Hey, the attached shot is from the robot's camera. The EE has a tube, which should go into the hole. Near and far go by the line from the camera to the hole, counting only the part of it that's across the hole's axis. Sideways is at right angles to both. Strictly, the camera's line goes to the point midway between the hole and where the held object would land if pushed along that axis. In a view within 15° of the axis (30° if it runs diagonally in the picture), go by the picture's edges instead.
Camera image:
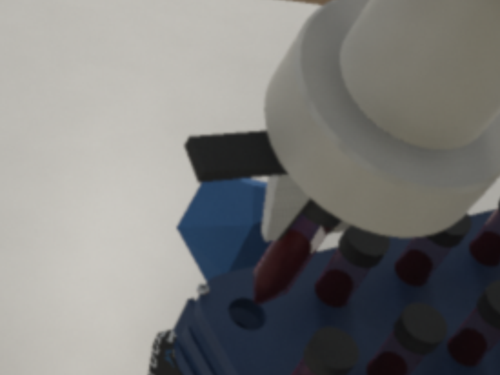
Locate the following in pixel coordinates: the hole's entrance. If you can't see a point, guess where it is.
(247, 313)

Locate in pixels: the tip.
(257, 301)

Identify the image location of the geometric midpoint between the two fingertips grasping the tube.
(301, 232)

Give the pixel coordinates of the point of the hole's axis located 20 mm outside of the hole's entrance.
(264, 283)

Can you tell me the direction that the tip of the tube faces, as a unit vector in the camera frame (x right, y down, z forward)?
[-0.30, 0.53, 0.79]

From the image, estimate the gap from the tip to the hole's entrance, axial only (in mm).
11.5

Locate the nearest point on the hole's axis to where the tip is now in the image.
(257, 296)

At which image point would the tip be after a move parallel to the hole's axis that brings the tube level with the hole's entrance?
(248, 318)

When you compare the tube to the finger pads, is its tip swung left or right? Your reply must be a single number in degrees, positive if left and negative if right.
3

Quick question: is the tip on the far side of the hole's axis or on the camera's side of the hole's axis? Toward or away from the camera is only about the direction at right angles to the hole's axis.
Camera's side

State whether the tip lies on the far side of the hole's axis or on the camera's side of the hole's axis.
Camera's side

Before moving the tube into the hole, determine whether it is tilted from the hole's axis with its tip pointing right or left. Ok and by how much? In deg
3° left

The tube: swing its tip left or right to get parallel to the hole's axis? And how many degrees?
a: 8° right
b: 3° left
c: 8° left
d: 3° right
d

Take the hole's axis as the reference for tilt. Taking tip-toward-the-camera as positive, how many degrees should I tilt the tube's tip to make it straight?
-2 degrees

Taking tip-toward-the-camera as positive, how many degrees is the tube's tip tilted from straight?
2 degrees
